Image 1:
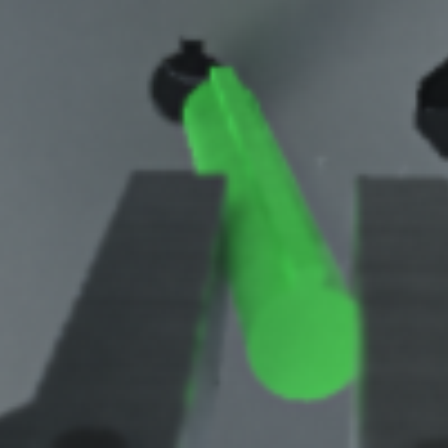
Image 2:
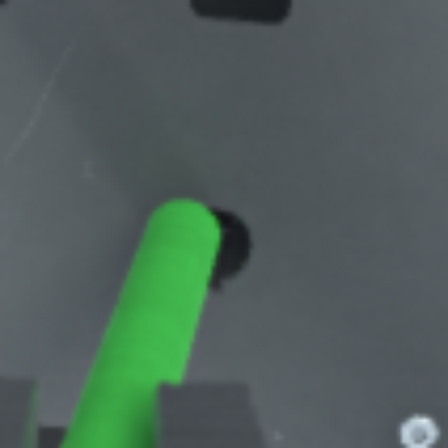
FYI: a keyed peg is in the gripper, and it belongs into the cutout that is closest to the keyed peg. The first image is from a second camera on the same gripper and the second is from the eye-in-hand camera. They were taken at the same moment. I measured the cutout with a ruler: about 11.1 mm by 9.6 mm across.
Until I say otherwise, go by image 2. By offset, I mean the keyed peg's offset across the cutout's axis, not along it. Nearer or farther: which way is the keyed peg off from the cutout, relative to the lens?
Nearer
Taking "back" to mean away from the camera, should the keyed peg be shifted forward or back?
back
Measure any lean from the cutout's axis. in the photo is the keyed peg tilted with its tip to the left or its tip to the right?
right
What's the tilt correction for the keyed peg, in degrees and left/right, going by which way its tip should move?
6° left
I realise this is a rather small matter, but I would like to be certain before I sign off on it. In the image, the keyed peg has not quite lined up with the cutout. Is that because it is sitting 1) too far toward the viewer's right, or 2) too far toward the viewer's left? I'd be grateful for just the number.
2
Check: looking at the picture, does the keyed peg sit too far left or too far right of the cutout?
Too far left
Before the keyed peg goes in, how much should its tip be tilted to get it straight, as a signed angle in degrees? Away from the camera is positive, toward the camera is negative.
+5°
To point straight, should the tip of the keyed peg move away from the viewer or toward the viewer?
away
